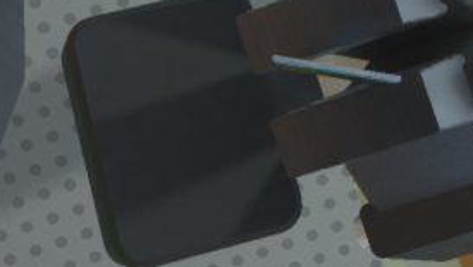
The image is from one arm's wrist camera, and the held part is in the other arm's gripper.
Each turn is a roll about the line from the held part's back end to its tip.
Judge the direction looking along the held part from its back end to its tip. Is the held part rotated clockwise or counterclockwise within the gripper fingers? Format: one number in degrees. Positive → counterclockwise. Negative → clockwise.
+28.1
